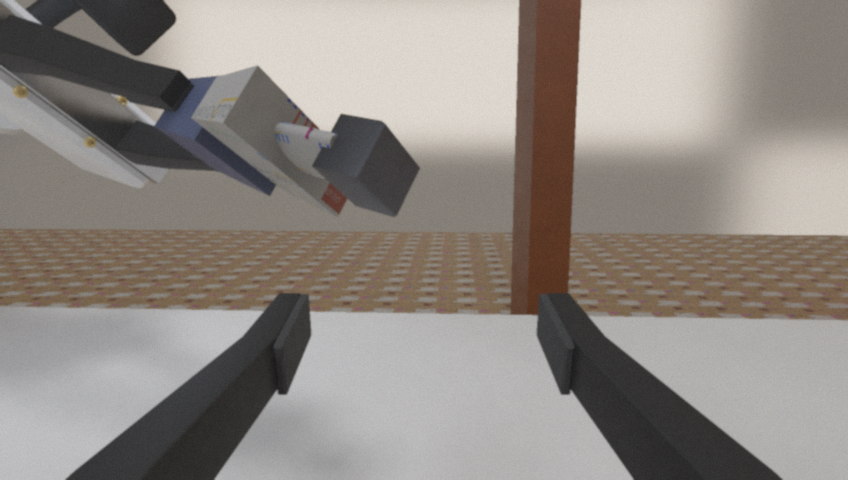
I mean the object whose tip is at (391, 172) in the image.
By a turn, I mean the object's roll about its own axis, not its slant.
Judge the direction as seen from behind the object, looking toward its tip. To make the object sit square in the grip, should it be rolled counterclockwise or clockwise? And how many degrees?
4 deg counterclockwise

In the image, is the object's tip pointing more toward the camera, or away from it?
Toward
